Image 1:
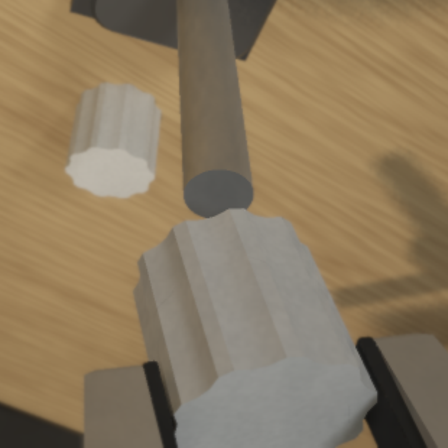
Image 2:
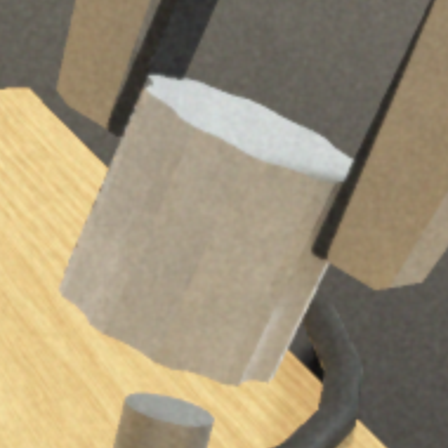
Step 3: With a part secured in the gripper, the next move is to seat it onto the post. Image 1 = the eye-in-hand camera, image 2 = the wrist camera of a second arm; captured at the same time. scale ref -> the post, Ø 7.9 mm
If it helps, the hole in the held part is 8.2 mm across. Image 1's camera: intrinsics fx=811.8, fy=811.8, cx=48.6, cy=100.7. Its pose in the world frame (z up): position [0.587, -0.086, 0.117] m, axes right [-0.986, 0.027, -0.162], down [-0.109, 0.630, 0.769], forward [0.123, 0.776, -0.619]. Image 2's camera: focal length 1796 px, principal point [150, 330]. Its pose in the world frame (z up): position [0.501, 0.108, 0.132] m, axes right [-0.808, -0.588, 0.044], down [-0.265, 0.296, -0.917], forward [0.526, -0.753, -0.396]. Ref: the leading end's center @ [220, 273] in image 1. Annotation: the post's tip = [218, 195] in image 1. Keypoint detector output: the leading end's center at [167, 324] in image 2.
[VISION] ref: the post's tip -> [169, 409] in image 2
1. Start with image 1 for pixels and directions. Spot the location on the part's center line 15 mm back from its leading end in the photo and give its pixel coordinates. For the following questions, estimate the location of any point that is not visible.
[262, 394]
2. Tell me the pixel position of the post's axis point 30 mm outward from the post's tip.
[239, 441]
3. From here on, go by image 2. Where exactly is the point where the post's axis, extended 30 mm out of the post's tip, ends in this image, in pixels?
[255, 64]
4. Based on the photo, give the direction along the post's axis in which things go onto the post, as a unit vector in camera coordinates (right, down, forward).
[-0.23, 0.94, 0.24]
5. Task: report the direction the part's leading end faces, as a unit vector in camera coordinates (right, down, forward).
[-0.39, 0.86, 0.32]
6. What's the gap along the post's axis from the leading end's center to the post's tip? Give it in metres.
0.008 m
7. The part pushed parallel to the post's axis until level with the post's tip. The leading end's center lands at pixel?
[145, 415]
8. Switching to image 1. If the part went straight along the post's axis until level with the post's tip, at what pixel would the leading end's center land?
[215, 220]
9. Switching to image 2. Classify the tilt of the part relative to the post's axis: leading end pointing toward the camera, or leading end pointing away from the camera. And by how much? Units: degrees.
Away, 5°
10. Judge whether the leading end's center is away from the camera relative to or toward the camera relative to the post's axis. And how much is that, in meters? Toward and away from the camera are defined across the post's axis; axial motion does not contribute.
Toward, 0.004 m
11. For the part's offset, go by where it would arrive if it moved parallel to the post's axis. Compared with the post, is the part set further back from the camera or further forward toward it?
Further forward
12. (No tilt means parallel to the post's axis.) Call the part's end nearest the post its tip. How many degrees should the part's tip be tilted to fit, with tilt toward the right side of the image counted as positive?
10°
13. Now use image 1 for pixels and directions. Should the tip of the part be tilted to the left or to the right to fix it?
The tip should be tilted to the right.
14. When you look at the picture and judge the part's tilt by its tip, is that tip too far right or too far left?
The tip is too far left.
